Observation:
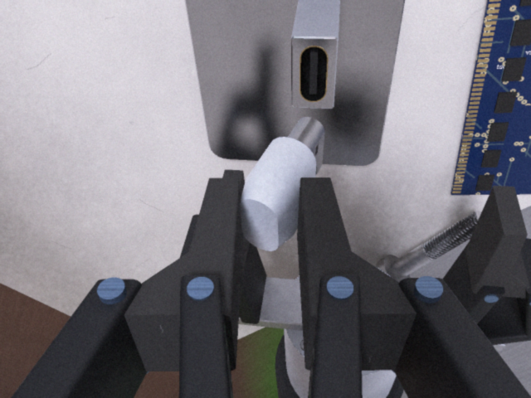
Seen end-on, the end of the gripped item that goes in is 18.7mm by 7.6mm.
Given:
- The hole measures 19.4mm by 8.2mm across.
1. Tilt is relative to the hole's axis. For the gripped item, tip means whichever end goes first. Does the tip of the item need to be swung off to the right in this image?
No.

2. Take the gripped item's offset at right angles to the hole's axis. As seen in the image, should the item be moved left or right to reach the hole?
Left

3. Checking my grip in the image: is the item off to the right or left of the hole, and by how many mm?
Right, 1 mm

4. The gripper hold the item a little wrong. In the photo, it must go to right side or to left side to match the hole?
Left side

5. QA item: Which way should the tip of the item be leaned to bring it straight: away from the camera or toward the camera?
The tip should be leaned 5° away from the camera.

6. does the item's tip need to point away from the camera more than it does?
yes

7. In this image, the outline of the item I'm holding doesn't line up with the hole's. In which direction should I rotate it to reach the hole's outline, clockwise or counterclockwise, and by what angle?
Counterclockwise, 2°.

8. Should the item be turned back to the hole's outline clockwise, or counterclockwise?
counterclockwise
